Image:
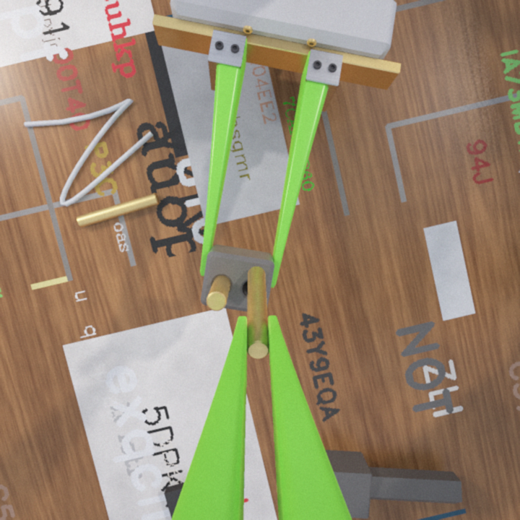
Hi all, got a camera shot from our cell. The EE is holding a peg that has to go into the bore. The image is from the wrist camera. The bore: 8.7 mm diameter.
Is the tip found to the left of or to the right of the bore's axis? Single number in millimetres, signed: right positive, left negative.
2.7
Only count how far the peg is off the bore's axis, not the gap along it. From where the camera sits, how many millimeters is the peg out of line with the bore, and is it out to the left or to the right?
2.7 mm, to the right
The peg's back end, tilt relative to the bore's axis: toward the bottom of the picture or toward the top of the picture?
down
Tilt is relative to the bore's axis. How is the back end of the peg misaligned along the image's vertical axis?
Tilted down
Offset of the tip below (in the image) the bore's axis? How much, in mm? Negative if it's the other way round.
-8.2
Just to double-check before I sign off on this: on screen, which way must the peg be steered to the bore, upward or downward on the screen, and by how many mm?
Downward, 8.2 mm
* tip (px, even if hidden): [256, 273]
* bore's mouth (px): [251, 289]
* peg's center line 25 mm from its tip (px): [257, 302]
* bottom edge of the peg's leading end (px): [256, 279]
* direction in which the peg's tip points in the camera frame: [-0.03, -0.46, 0.89]
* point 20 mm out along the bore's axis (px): [250, 299]
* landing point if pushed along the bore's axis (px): [256, 272]
